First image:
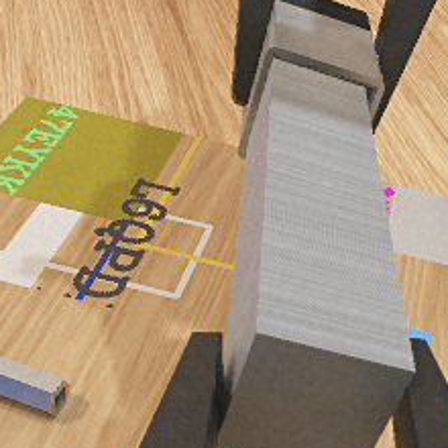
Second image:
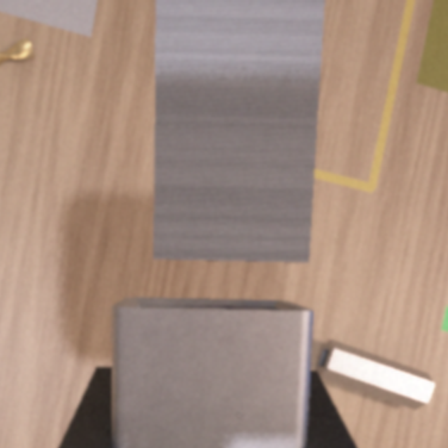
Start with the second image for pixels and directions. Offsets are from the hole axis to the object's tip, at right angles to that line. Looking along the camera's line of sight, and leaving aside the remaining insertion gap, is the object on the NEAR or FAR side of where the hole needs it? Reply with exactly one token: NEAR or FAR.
NEAR

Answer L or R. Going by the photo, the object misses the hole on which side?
R

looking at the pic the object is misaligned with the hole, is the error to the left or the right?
to the right
